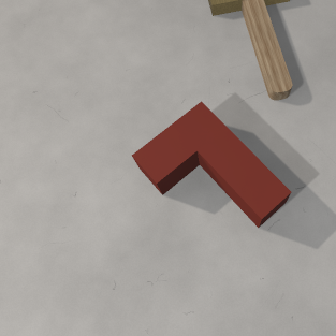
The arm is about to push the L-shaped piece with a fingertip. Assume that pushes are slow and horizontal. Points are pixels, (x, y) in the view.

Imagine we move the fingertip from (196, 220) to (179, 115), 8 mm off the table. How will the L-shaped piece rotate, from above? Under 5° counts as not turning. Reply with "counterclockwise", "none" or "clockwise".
clockwise
